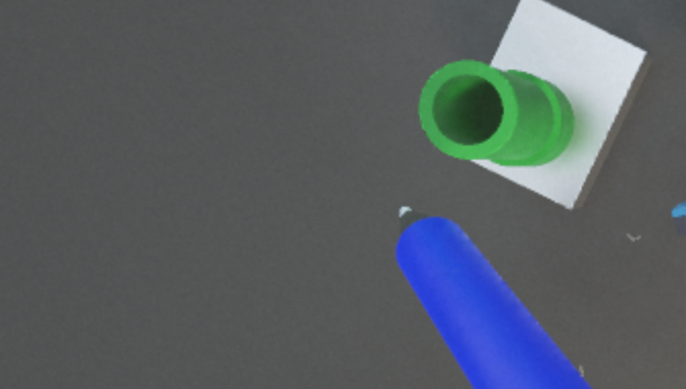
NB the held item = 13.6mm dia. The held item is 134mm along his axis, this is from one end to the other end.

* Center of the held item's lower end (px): (403, 209)
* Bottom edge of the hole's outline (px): (468, 145)
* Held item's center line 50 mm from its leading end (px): (475, 310)
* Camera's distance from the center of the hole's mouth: 20.3 cm
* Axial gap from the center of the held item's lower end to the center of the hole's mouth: 9.9 mm
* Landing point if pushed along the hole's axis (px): (421, 207)
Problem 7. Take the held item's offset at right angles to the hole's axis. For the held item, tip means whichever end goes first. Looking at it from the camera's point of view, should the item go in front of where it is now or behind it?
front
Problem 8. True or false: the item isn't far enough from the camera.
False
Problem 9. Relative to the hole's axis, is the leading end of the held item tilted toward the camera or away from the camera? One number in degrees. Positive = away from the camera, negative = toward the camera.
36
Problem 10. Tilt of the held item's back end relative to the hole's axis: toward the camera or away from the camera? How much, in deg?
Toward, 36°
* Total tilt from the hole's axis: 39°
